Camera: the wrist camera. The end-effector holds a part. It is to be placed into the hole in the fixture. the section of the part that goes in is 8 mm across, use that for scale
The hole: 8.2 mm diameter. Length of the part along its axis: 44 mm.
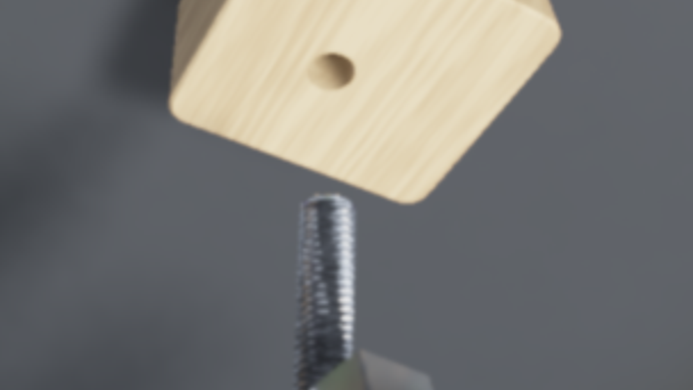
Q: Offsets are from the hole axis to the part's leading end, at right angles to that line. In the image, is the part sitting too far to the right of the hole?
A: No
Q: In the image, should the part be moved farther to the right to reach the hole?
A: Yes
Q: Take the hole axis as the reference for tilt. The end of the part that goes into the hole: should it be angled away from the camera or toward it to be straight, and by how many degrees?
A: Away from the camera, 16°
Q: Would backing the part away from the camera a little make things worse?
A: No
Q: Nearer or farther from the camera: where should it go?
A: farther
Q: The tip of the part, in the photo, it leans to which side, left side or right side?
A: right
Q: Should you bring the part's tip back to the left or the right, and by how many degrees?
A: The left, 5°
